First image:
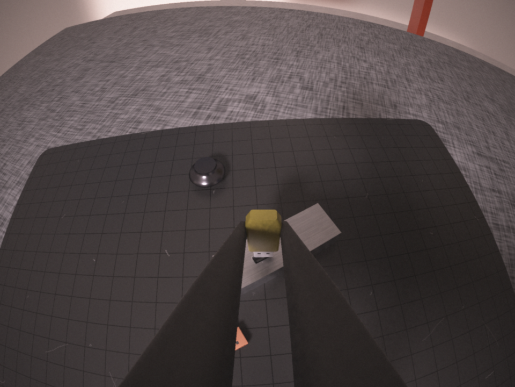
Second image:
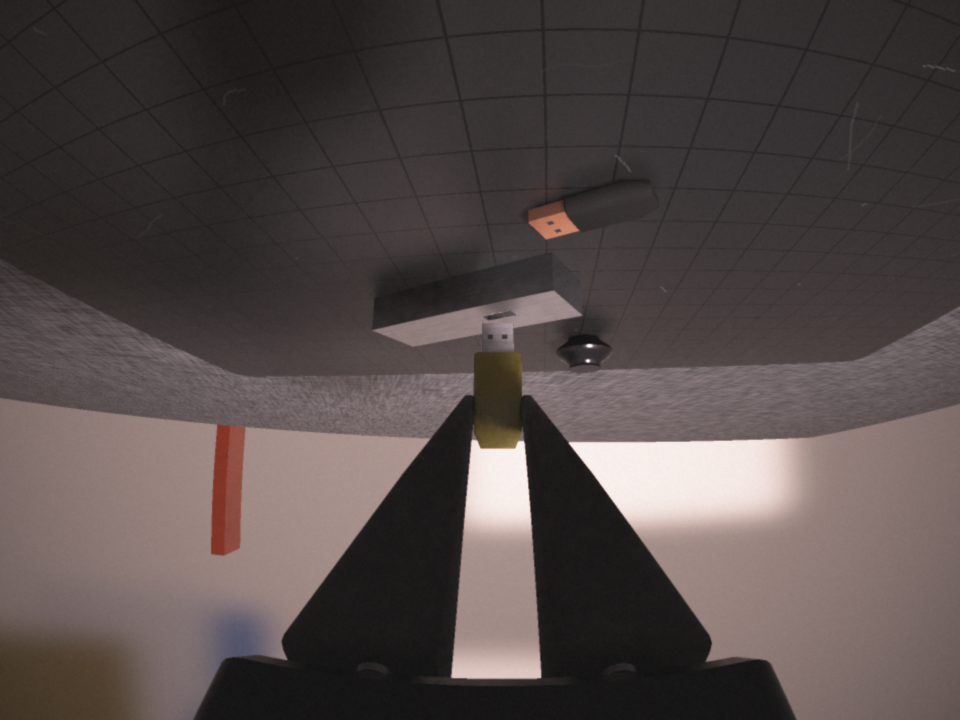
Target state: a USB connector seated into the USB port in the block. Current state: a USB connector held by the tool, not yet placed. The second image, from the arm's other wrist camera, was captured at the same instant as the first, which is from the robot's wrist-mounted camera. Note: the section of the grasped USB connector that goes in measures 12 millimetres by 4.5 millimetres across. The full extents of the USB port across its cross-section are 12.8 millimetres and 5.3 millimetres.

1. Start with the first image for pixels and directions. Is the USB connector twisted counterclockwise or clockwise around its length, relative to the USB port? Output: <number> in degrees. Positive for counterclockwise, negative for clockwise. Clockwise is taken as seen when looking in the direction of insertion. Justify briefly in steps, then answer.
Across its tip, its midline runs from (253, 253) to (273, 253)
Matched to the USB port, that would run from (255, 258) to (271, 249)
So it's rolled about 29° clockwise
=> -29
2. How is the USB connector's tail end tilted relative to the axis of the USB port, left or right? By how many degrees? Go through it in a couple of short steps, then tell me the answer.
Tip at (263, 253)
30 mm back along its center line: (263, 231)
If it were straight, that would be at (263, 231)
The difference has a component of 0.0 px left
At about 1.89 px/mm, that's 0.0 / 1.89 = 0.0 mm
Its tail end leans asin(0.0 / 30) = 0° that way
=> 0°
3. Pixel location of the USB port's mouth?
(262, 256)
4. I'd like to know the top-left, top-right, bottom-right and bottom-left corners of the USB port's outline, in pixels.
(251, 257), (269, 248), (273, 255), (255, 264)
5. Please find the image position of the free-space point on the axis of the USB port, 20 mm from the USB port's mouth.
(262, 243)
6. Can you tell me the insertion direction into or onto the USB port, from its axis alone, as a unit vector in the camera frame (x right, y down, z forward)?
[0.02, 0.59, 0.80]
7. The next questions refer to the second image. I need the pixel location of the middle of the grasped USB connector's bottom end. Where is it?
(497, 324)
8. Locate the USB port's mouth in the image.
(499, 315)
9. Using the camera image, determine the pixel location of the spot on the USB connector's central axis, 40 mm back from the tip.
(497, 428)
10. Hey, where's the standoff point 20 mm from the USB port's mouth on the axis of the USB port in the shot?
(499, 366)
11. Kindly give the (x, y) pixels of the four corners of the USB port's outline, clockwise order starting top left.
(481, 316), (510, 310), (517, 315), (488, 320)
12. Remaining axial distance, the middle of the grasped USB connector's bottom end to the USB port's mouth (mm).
3.5 mm
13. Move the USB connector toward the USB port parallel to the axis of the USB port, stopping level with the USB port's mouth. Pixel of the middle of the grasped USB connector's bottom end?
(497, 316)
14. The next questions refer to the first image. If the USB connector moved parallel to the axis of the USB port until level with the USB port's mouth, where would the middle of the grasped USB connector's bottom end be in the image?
(263, 256)
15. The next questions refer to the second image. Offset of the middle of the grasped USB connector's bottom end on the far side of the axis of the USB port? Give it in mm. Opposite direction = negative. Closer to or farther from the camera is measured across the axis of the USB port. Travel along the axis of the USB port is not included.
0.2
